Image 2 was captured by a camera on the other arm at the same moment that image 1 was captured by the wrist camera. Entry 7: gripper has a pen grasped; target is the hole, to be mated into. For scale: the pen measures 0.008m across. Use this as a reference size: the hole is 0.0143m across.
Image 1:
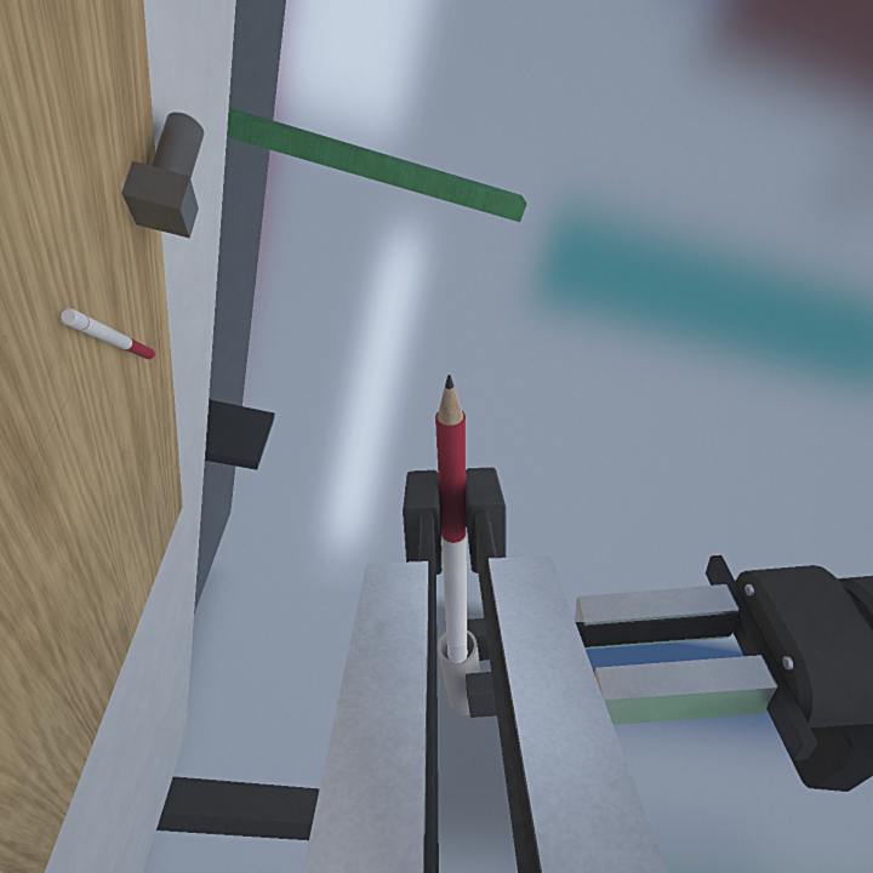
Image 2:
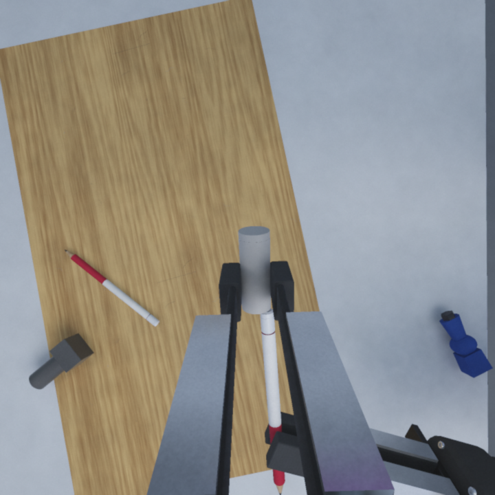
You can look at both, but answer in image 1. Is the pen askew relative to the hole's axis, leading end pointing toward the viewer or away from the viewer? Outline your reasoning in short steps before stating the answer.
Leading end at [457, 655]
50 mm back along its center line: [455, 585]
If it were straight, that would be at [444, 581]
The difference has a component of 6.3 px toward the viewer
At about 2.33 px/mm, that's 6.3 / 2.33 = 2.7 mm
Its rear end leans asin(2.7 / 50) = 3° that way, so its leading end points away from the viewer
So: away
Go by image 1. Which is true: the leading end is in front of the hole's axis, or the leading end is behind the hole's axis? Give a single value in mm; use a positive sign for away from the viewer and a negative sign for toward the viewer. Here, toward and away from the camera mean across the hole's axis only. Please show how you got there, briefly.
Image 1: leading end at [457, 655], hole at [457, 645]
Image 2: leading end at [266, 309], hole at [256, 306]
Let g be the gap along the axis, d the offset away from image 1's camera, and s the offset to the right in image 1
s ≈ -0.6 mm
In image 1 it looks -3.7 mm out along the axis: 0.52 g + 0.86 d = -3.7
In image 2 it looks 2.1 mm out along the axis: 0.86 g - 0.05 d + 0.5 s = 2.1
Solving: g = 2.5 mm, d = -5.8 mm
So: -5.8
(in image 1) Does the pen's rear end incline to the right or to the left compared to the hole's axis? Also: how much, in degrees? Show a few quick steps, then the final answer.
Leading end at [457, 655]
50 mm back along its center line: [455, 585]
If it were straight, that would be at [444, 581]
The difference has a component of 9.9 px to the right
At about 2.81 px/mm, that's 9.9 / 2.81 = 3.5 mm
Its rear end leans asin(3.5 / 50) = 4° that way, so its leading end points to the left
So: 4° right
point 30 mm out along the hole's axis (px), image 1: [450, 603]
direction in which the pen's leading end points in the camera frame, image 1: [0.04, 0.74, 0.67]
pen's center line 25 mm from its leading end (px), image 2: [269, 347]
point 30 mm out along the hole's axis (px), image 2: [257, 349]
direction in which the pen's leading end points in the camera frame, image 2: [-0.08, -0.96, -0.27]
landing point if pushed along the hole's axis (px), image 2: [266, 306]
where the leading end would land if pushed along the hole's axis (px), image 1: [457, 658]
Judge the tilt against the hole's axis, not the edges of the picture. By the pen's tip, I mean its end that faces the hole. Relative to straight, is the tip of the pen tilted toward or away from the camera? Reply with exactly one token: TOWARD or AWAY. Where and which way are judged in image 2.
AWAY
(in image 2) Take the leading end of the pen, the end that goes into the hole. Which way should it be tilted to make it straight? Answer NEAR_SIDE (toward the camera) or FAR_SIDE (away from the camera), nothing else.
NEAR_SIDE
